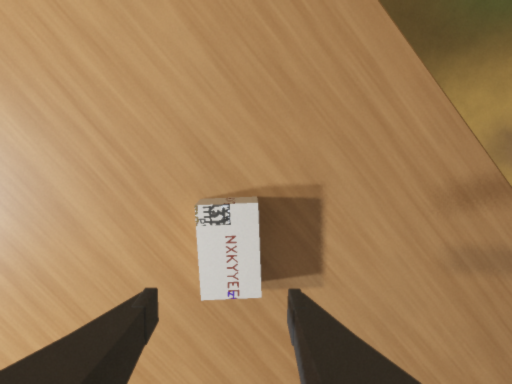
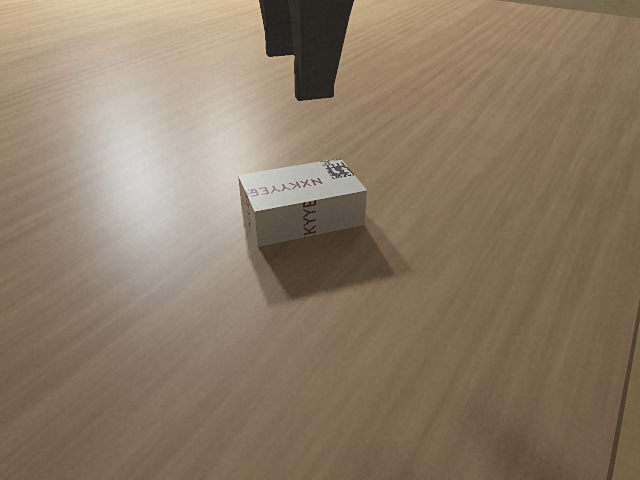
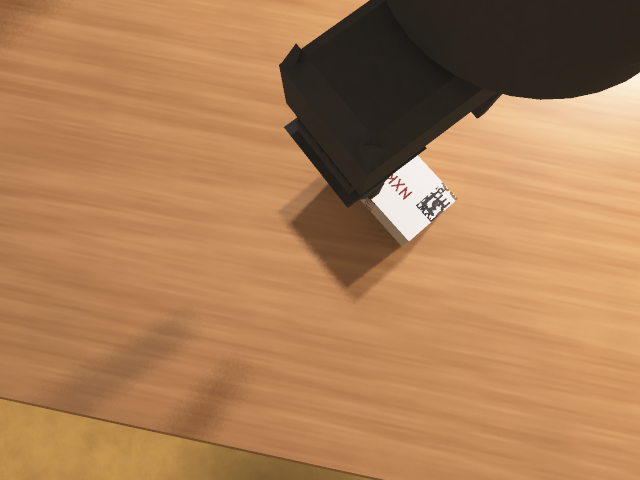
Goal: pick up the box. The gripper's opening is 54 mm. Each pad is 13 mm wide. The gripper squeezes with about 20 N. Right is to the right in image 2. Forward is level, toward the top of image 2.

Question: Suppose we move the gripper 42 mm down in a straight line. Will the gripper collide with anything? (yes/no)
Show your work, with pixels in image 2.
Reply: Path of the gripper's tip: (296, 73) to (298, 156)
Height above the table: 81 mm to 39 mm
Nothing is in the way.
Answer: no
